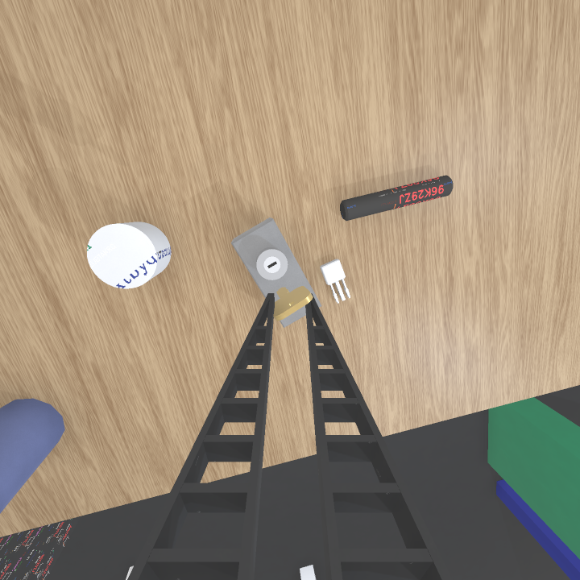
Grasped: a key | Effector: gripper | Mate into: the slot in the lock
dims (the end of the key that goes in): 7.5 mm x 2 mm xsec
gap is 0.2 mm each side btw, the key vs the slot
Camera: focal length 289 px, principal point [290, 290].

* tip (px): [281, 289]
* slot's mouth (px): [272, 264]
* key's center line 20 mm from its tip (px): [286, 297]
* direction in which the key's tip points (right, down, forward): [-0.18, -0.23, 0.96]
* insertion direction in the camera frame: [-0.13, -0.26, 0.96]
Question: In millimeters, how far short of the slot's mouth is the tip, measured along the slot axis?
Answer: Unclear when looking along the axis: roughly 41 to 65 mm. A look from the side would settle it.
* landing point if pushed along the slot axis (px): [274, 272]
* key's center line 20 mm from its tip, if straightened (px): [285, 298]
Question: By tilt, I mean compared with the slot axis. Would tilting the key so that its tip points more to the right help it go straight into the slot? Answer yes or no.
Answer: yes
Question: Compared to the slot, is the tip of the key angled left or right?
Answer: Left.
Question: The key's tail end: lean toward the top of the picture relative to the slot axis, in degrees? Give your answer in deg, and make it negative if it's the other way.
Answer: 2
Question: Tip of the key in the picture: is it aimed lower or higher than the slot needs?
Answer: lower
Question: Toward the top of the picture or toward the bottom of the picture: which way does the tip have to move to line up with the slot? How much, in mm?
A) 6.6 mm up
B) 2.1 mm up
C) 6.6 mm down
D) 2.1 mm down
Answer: A
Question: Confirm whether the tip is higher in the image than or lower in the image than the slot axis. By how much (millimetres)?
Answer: 6.6 mm lower
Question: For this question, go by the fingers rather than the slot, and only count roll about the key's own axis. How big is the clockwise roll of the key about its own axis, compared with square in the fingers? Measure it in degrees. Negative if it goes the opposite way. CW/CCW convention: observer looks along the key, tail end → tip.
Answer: -31
